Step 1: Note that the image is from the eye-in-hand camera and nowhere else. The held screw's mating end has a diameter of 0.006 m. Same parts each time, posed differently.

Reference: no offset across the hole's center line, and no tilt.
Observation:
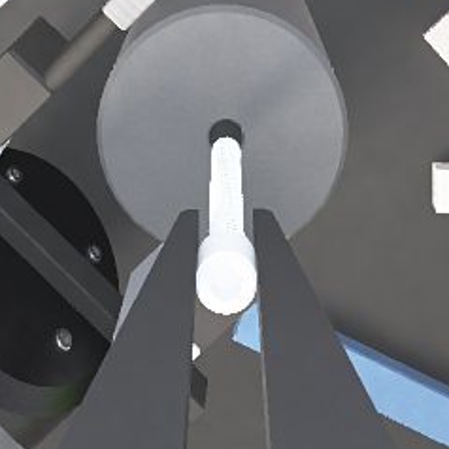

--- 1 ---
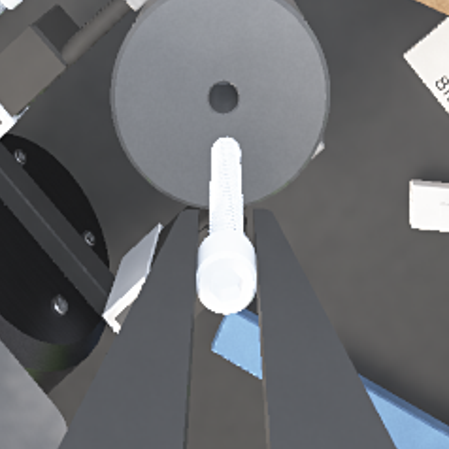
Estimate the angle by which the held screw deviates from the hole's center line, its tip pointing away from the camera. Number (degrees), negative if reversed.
-6
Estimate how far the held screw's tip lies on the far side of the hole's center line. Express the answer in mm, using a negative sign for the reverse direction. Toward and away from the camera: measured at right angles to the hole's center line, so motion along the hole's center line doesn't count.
2.3
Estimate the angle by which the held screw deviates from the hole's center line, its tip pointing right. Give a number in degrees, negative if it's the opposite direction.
1

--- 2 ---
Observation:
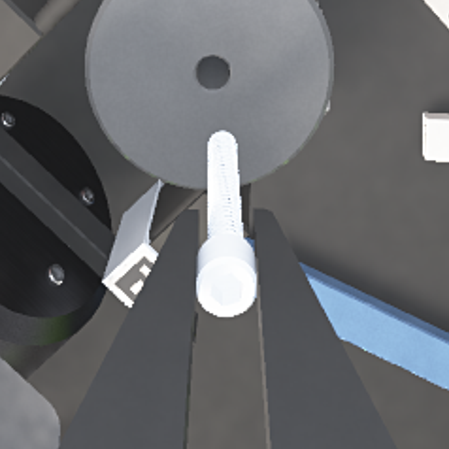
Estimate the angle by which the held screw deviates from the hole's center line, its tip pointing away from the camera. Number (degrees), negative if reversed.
-1
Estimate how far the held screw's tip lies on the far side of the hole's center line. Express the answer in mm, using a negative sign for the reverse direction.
11.9
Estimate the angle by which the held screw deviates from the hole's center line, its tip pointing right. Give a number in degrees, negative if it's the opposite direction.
-1

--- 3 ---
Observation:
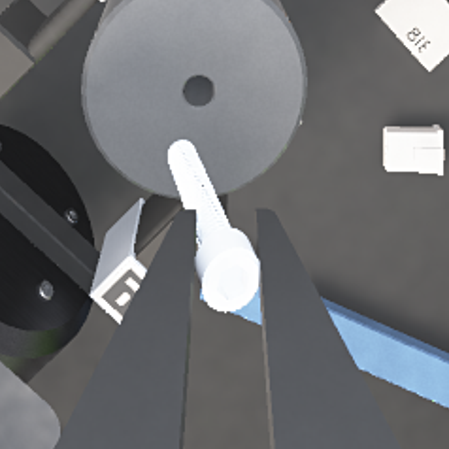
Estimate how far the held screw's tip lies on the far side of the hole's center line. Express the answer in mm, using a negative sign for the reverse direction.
3.0
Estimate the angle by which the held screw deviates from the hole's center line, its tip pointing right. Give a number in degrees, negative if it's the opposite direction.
-12
